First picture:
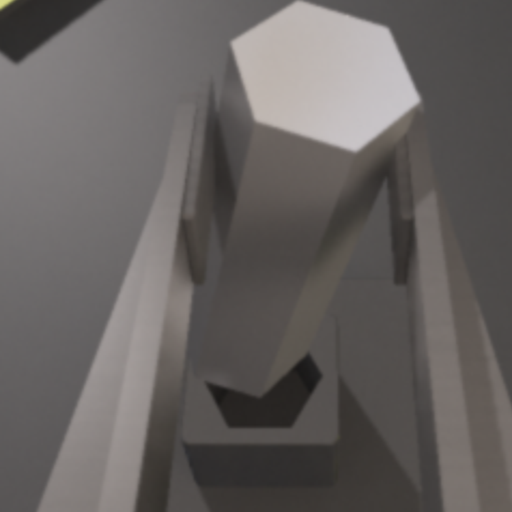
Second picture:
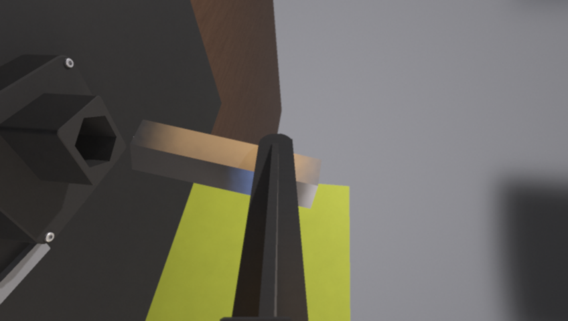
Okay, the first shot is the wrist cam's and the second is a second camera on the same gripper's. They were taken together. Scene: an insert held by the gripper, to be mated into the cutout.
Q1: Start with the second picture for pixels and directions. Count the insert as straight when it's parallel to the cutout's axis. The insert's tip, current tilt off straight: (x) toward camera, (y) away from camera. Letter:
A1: x
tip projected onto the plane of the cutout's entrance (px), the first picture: [251, 388]
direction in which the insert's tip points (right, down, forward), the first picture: [-0.20, 0.62, 0.76]
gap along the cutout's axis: 29.5 mm
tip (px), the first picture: [243, 334]
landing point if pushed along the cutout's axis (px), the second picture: [91, 141]
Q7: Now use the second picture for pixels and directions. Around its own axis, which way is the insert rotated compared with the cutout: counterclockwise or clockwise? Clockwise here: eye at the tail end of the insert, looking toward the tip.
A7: clockwise
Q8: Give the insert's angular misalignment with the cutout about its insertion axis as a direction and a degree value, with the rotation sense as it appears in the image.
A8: clockwise 13 deg
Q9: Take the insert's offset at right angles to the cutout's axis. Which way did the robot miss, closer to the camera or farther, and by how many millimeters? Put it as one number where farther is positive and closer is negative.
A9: -4.0 mm
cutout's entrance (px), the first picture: [262, 375]
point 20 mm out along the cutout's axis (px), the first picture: [257, 340]
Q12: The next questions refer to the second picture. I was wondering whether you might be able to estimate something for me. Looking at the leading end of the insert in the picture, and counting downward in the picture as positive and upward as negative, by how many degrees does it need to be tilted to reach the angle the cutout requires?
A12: +9°
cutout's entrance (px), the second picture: [97, 140]
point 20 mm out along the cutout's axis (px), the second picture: [132, 143]
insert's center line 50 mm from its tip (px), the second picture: [239, 166]
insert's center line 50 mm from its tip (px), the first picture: [280, 215]
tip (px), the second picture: [144, 144]
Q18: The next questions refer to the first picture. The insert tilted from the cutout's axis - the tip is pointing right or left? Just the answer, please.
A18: left
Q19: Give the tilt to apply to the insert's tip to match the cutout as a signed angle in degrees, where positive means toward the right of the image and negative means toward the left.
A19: +11°
